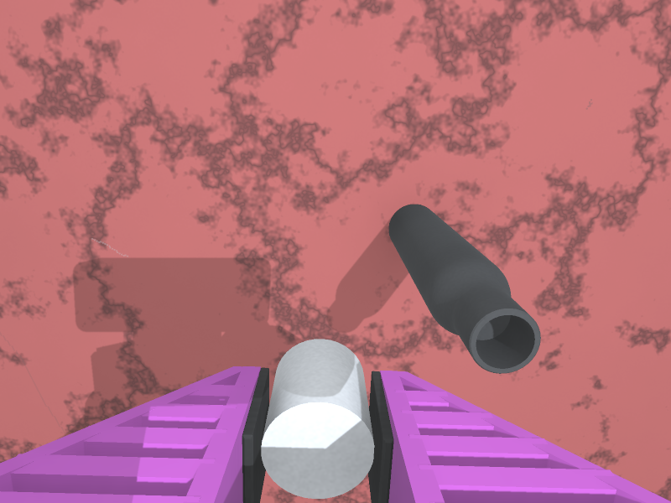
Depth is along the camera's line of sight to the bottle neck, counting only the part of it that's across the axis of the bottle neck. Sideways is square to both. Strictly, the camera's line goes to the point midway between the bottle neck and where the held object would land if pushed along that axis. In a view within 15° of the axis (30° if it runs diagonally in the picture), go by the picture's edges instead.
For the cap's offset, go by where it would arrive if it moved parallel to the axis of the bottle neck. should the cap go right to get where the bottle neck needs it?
yes
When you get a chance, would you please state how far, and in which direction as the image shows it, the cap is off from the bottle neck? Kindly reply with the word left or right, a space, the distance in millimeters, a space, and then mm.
left 37.8 mm
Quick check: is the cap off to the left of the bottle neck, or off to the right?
It's off to the left.
